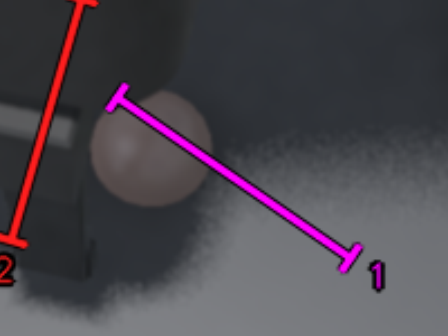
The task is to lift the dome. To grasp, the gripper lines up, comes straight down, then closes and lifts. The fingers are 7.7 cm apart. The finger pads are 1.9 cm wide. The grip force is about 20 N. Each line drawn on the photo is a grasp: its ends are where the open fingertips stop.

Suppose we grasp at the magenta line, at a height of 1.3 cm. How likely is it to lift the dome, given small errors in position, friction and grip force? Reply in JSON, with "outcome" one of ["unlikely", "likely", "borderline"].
{"outcome": "unlikely"}
